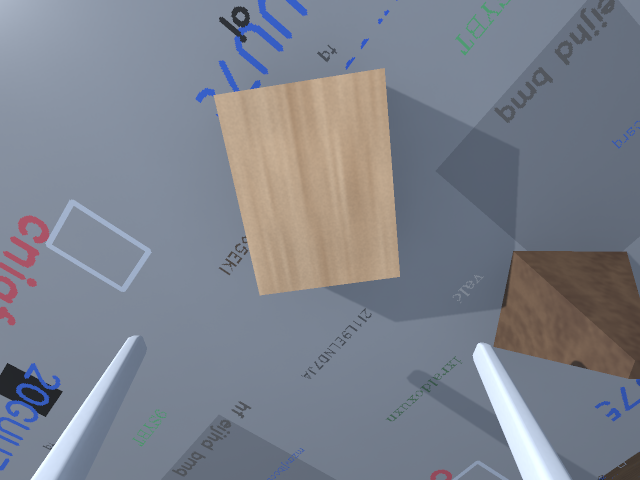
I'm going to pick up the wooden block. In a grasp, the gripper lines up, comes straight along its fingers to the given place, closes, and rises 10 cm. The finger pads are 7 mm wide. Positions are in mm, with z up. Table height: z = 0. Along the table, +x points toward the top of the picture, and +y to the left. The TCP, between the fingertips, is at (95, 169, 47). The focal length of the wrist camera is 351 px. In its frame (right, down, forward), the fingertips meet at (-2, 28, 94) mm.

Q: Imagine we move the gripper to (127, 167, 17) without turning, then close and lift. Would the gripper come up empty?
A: No.
